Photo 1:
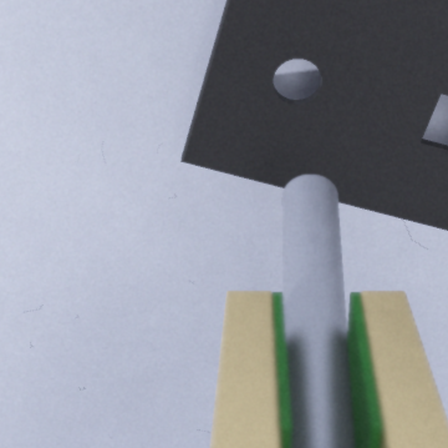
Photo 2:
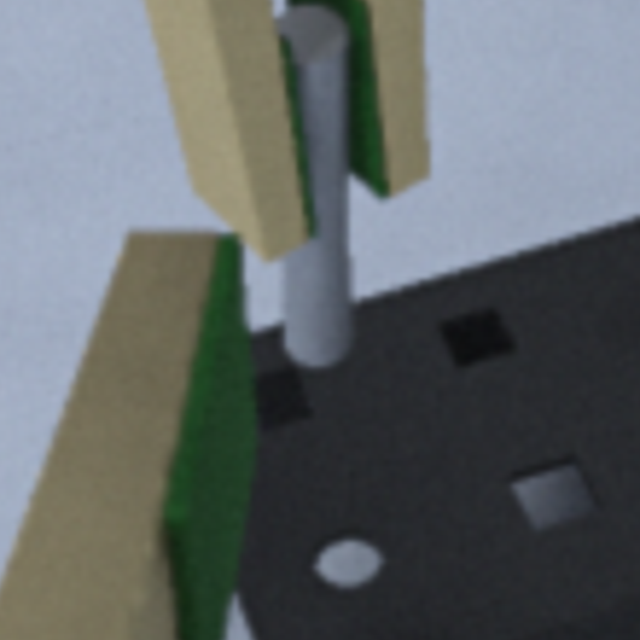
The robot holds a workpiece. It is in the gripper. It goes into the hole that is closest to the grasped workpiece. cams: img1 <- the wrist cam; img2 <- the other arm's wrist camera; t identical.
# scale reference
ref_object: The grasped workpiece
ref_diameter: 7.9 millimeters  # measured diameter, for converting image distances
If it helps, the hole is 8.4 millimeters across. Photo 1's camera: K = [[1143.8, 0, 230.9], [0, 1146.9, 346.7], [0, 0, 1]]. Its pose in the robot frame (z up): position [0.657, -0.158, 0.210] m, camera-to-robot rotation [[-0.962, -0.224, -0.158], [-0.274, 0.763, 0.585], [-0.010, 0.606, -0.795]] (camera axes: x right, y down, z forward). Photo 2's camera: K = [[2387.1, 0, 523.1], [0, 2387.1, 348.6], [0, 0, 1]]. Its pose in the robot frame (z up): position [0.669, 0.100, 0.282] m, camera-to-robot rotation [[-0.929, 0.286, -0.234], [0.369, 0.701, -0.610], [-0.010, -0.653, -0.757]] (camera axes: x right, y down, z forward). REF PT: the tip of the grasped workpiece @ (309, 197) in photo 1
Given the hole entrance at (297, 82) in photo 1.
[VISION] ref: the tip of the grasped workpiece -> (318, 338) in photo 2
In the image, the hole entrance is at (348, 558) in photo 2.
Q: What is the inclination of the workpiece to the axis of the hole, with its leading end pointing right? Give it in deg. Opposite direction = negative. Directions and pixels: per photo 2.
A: -3
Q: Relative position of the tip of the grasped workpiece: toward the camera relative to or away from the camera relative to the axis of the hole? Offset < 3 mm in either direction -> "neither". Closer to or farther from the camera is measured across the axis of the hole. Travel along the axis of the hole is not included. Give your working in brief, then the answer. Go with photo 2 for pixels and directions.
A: Photo 2: leading end at (318, 338), hole at (348, 558)
Photo 1: leading end at (309, 197), hole at (297, 82)
Let g be the gap along the axis, d the offset away from photo 2's camera, and s the offset to the right in photo 2
s ≈ -0.7 mm
In photo 2 it looks 26.2 mm out along the axis: 0.59 g + 0.81 d = 26.2
In photo 1 it looks 16.0 mm out along the axis: 0.41 g - 0.74 d + 0.54 s = 16.0
Solving: g = 42.5 mm, d = 1.4 mm
Answer: neither
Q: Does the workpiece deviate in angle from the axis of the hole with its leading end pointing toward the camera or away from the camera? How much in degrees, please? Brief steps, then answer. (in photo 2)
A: Leading end at (318, 338)
50 mm back along its center line: (309, 57)
If it were straight, that would be at (281, 19)
The difference has a component of 37.1 px toward the camera
At about 6.55 px/mm, that's 37.1 / 6.55 = 5.7 mm
Its rear end leans asin(5.7 / 50) = 7° that way, so its leading end points away from the camera
Answer: Away, 7°
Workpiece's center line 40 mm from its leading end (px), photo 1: (318, 405)
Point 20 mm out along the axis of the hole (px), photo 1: (301, 135)
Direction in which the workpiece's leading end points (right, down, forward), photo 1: [0.03, -0.70, 0.72]
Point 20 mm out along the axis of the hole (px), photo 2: (337, 464)
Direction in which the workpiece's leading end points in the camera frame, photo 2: [-0.05, 0.57, 0.82]
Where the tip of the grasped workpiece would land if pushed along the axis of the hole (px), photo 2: (342, 549)
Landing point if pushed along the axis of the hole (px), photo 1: (298, 72)
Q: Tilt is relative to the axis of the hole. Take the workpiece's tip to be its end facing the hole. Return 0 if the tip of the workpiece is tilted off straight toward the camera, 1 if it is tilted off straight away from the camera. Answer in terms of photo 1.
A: 0
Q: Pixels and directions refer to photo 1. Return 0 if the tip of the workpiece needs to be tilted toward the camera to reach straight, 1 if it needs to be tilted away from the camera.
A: 1
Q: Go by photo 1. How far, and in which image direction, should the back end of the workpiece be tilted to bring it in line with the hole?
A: 2° to the right
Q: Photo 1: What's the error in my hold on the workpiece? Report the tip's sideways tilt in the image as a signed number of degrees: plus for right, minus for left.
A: 2°
